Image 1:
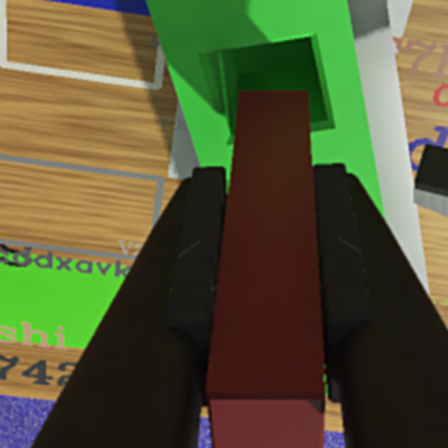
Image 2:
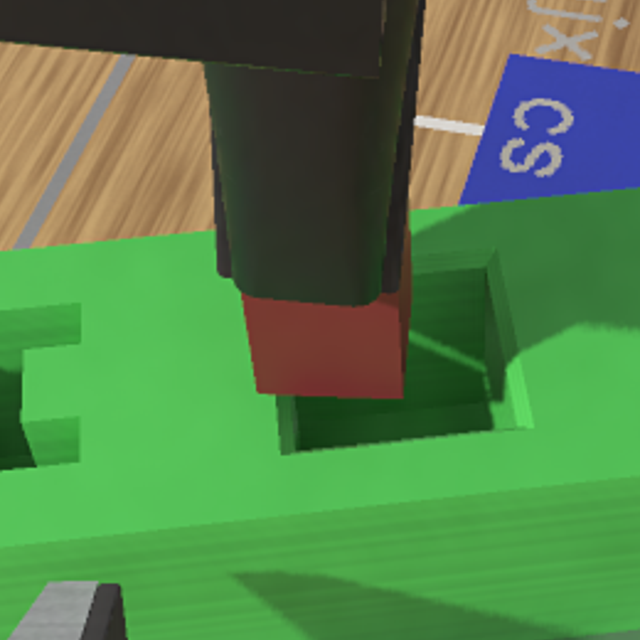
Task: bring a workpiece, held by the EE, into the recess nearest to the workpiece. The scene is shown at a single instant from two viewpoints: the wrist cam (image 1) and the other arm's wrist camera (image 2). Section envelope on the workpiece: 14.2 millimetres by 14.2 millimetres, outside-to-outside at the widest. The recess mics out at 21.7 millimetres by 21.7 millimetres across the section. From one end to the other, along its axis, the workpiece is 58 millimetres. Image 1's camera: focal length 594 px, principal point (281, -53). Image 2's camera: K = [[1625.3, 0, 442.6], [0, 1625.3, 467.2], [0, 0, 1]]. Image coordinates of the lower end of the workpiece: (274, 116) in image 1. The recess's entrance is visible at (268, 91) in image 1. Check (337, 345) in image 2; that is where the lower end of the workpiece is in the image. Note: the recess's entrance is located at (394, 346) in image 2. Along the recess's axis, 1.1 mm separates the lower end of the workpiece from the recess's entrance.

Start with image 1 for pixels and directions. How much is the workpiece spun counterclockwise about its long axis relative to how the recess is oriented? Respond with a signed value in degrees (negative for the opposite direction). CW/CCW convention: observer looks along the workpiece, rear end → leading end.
-11
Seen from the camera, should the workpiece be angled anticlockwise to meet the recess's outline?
Yes
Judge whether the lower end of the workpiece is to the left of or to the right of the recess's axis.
Right
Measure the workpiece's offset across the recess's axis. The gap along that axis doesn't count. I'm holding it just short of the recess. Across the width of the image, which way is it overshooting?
To the right.
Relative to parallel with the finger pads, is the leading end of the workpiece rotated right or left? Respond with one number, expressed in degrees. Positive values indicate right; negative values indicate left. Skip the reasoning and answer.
1
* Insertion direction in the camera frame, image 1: [0.01, -0.40, 0.91]
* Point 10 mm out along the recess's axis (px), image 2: (390, 277)
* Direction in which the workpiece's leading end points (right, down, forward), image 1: [0.01, -0.40, 0.91]
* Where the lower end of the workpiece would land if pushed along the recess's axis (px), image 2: (337, 352)
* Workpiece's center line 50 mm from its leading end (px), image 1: (268, 364)
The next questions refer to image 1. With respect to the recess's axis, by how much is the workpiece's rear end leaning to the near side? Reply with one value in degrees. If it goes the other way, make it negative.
0
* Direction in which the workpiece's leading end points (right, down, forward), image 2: [0.01, 0.60, 0.80]
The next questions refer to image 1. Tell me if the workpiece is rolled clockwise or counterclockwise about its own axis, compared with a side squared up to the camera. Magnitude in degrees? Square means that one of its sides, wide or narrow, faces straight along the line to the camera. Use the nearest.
Counterclockwise, 2 deg
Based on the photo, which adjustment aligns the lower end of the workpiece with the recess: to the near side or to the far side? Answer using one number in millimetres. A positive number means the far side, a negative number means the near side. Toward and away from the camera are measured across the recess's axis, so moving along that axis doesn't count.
-5.5
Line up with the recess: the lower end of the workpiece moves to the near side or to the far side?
Near side
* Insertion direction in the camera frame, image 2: [0.01, 0.60, 0.80]
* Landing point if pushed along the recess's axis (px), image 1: (274, 113)
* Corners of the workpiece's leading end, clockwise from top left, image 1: (242, 91), (305, 90), (305, 140), (244, 141)
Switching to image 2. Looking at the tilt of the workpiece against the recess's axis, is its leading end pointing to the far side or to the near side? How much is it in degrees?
0 deg
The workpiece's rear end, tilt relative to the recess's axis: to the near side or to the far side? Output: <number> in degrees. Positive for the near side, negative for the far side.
0
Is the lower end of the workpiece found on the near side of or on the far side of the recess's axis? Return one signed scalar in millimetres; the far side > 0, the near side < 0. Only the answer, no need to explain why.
-0.3
